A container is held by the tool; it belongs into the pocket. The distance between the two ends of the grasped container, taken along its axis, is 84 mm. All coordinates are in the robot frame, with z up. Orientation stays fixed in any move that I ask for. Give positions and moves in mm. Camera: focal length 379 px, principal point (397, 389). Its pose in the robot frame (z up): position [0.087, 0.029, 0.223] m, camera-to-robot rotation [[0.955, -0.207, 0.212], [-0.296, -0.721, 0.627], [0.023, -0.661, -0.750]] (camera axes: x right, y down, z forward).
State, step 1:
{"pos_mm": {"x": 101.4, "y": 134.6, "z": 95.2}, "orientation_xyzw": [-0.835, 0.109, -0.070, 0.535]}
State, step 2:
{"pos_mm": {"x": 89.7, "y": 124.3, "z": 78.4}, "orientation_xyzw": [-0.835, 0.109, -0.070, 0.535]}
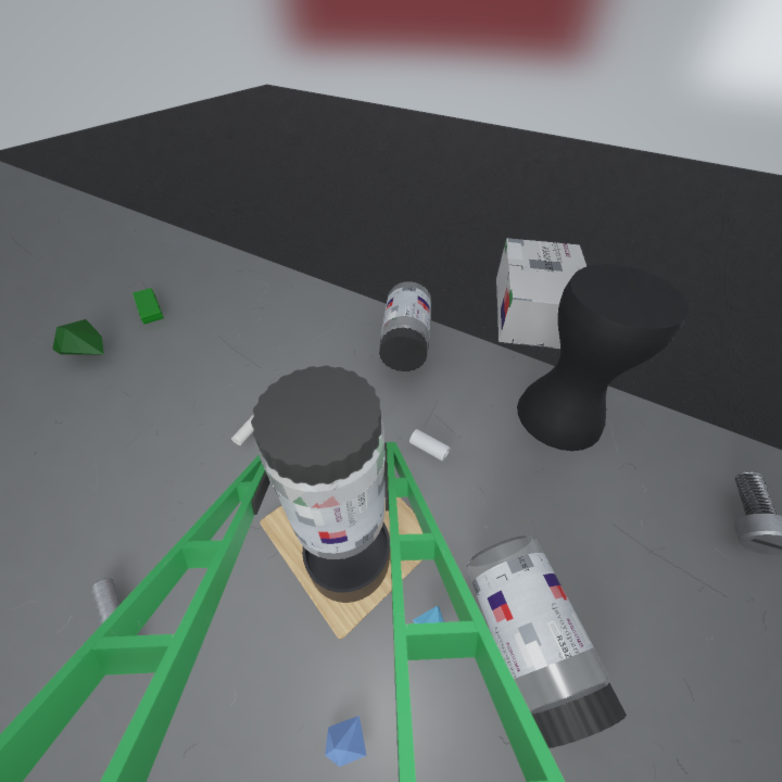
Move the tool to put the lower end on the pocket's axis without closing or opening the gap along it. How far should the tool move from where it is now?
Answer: {"x": 0.1, "y": 0.3, "z": 0.0}
